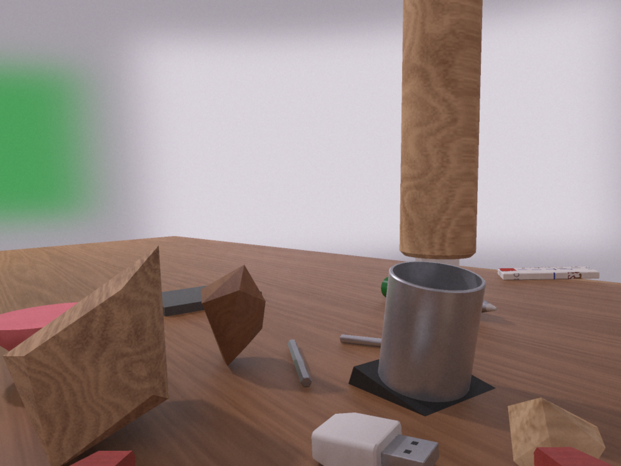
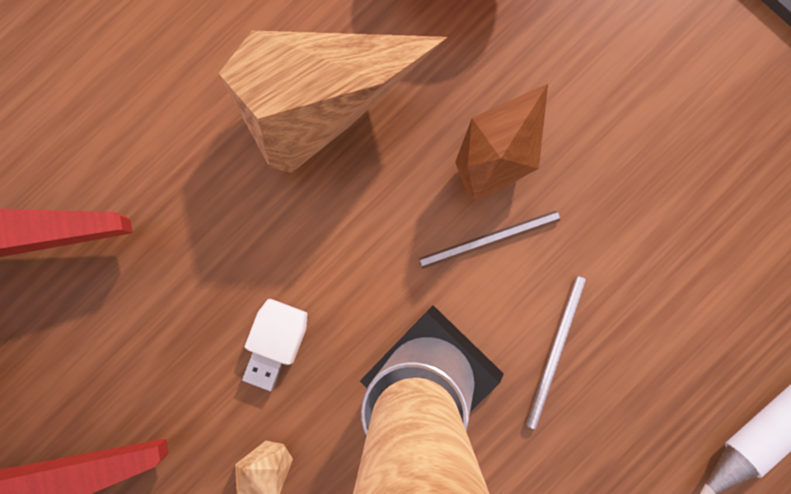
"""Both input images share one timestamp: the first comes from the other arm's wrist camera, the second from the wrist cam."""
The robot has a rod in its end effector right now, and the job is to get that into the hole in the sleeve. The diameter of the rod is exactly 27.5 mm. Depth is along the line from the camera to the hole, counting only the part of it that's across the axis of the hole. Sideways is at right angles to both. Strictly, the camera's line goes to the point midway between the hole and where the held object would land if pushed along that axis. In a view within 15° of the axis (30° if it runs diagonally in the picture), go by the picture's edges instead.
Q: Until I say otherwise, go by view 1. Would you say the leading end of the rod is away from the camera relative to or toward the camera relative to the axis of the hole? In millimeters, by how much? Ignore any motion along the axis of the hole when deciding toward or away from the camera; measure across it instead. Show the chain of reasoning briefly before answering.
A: View 1: tip at (436, 255), hole at (436, 275)
View 2: tip at (415, 421), hole at (413, 416)
Let g be the gap along the axis, d the offset away from view 1's camera, and s the offset to the right in view 1
s ≈ -0.8 mm
In view 1 it looks 7.2 mm out along the axis: 0.96 g + 0.29 d = 7.2
In view 2 it looks 1.2 mm across the axis (right is positive): 0.94 d + 0.34 s = 1.2
Solving: g = 7.0 mm, d = 1.6 mm
Answer: Away, 1.6 mm
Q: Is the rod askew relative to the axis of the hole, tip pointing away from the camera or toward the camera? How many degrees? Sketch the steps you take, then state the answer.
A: If it were straight, the rod would be seen about 75° from end-on
It's seen about 83° from end-on
Its rear end leans 83 - 75 = 8° away from the camera, so its tip points toward the camera
Answer: Toward, 8 degrees
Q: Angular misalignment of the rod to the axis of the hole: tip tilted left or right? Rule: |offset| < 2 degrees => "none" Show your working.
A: Tip at (436, 255)
50 mm back along its center line: (439, 118)
If it were straight, that would be at (455, 117)
The difference has a component of 15.5 px left
At about 2.9 px/mm, that's 15.5 / 2.9 = 5.3 mm
Its rear end leans asin(5.3 / 50) = 6° that way, so its tip points right
Answer: Right
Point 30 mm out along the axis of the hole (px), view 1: (447, 195)
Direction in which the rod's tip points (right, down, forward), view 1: [0.00, 1.00, 0.08]
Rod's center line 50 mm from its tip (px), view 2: (418, 469)
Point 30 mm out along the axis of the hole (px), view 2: (398, 450)
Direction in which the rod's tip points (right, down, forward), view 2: [0.02, 0.03, 1.00]
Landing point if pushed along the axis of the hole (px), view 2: (418, 414)
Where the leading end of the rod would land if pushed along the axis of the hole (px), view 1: (434, 273)
